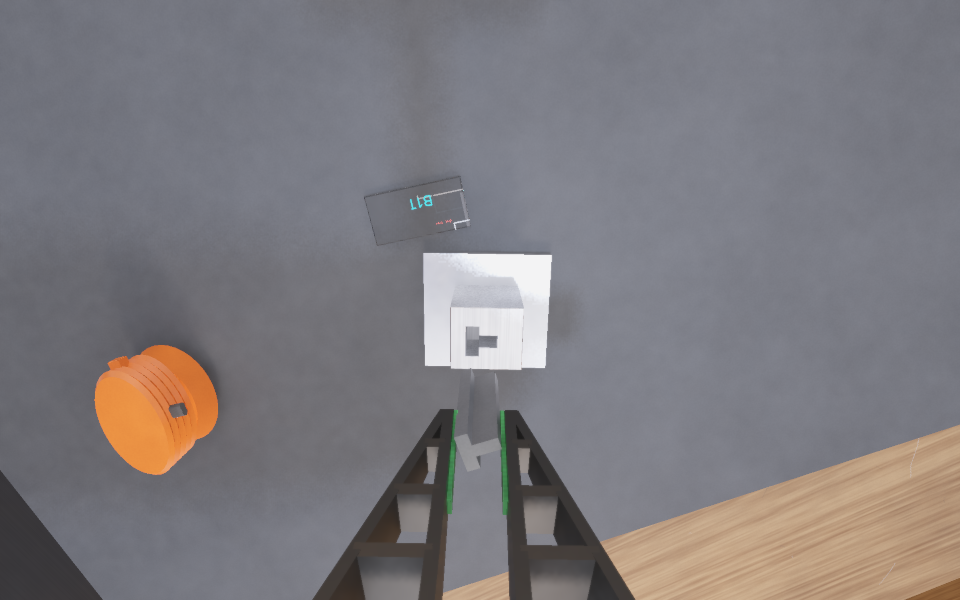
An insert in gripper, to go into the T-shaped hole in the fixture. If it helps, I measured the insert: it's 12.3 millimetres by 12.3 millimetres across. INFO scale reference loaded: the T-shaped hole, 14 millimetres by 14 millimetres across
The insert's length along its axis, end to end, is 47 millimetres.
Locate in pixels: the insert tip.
(481, 380)

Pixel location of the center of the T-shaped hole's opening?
(481, 341)

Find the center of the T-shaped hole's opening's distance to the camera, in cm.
21.6 cm

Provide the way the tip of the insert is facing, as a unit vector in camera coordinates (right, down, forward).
[0.01, -0.28, 0.96]

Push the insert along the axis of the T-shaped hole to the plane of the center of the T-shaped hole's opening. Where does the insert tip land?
(481, 351)

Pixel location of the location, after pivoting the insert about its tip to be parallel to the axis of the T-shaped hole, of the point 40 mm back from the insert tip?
(480, 436)

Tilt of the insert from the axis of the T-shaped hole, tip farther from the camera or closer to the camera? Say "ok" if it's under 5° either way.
ok

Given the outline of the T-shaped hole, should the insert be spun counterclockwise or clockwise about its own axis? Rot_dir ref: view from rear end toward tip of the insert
clockwise

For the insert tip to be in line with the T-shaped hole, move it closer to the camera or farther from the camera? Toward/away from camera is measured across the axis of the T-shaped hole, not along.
closer

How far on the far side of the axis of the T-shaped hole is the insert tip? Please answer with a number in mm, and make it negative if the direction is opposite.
4.7
